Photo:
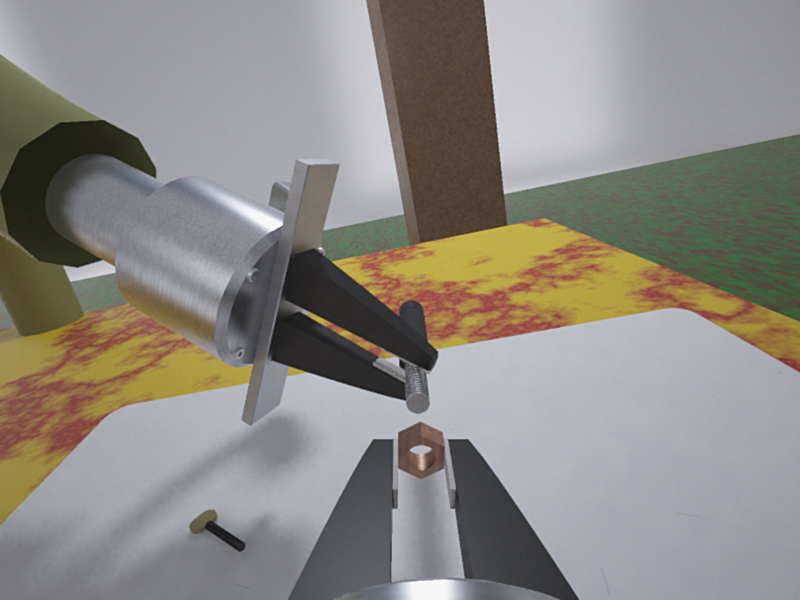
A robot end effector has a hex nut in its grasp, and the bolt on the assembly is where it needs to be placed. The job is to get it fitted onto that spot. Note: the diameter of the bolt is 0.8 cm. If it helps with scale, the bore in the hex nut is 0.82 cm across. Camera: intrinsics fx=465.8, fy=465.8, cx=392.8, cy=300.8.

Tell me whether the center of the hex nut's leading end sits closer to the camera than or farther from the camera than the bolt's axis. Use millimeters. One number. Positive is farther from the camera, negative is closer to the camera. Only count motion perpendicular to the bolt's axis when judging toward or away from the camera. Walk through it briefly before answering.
Leading end at x=420, y=442, bolt at x=417, y=403
Gap along the axis ≈ 18.2 mm
Pushed straight on, it lands at x=418, y=409
Its miss has a component of 5.5 px farther from the camera
Scale that way ≈ 2.71 px/mm
Offset = 5.5 / 2.71 = 2.0 mm
=> 2.0
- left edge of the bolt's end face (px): x=406, y=404
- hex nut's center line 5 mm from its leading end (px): x=421, y=453
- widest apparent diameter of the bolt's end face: 24 px
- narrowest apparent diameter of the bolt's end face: 21 px
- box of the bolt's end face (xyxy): [406, 393, 429, 414]
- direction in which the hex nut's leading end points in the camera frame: [0.02, -0.35, 0.94]
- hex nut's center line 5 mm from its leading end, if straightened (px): x=421, y=452
